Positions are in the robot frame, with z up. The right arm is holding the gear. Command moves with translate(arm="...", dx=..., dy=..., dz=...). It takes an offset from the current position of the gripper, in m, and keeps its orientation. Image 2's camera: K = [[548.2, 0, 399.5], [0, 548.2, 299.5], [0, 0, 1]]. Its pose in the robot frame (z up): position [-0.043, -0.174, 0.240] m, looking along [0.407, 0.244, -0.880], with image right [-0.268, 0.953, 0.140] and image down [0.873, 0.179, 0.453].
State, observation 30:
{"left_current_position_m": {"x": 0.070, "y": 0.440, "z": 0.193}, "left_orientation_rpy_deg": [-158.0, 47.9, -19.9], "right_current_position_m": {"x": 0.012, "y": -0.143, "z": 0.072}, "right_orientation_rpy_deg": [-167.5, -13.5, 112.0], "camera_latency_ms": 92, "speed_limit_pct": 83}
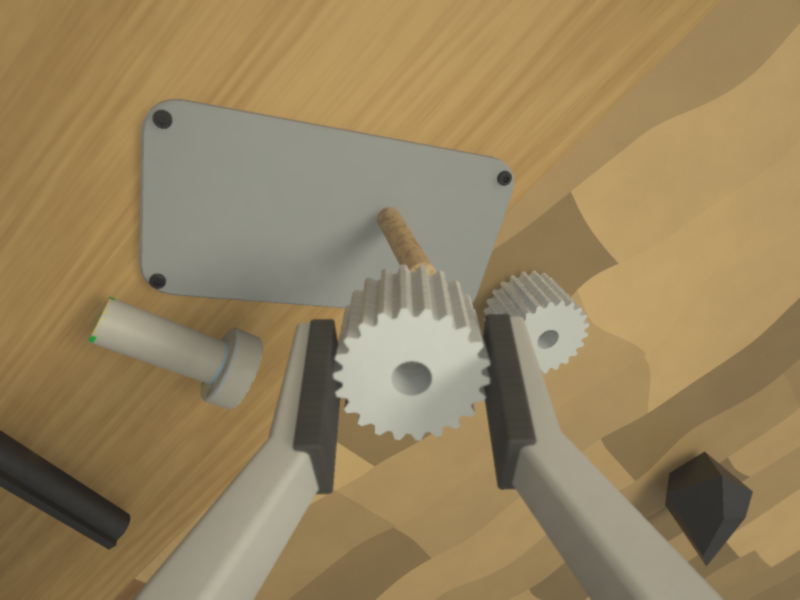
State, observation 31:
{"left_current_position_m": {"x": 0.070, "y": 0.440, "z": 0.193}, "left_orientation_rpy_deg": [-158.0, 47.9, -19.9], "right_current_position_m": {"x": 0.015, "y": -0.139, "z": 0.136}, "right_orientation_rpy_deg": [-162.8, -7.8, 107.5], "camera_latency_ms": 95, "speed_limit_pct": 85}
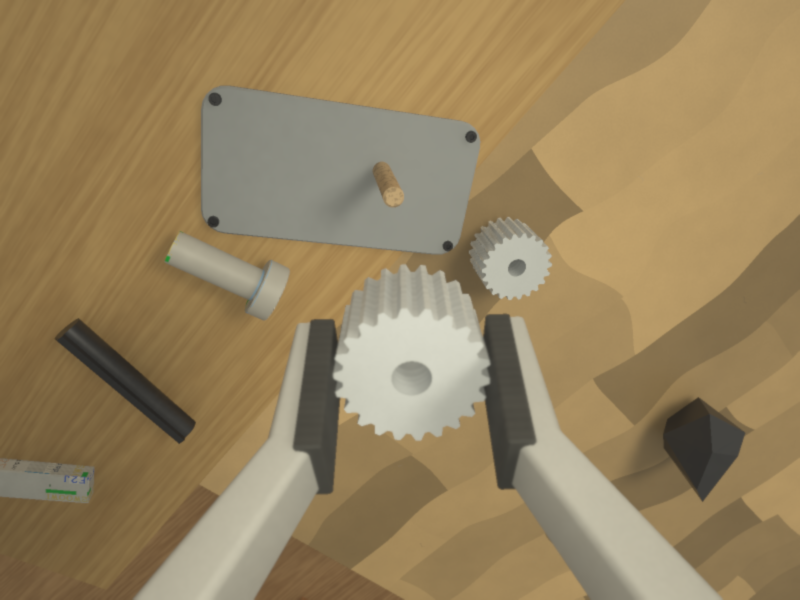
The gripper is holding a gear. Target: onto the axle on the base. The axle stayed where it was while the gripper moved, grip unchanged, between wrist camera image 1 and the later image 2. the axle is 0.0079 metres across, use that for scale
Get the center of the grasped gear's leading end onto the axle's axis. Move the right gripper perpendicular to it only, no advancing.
translate(arm="right", dx=-0.010, dy=0.004, dz=0.000)
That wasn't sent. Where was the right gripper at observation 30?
{"x": 0.012, "y": -0.143, "z": 0.072}
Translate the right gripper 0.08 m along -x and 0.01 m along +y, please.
translate(arm="right", dx=-0.080, dy=0.010, dz=0.000)
